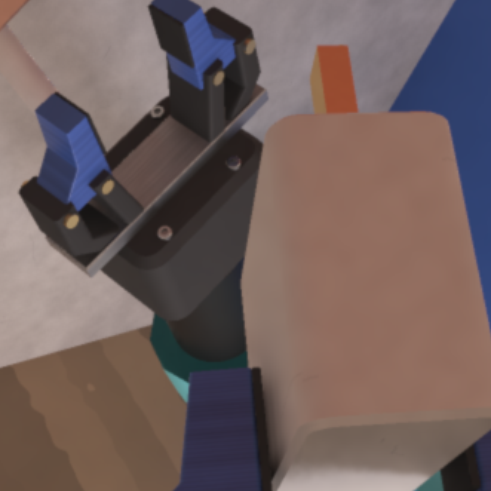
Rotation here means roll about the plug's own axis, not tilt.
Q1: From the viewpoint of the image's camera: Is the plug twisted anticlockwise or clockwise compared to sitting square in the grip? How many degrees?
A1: 5.3° clockwise
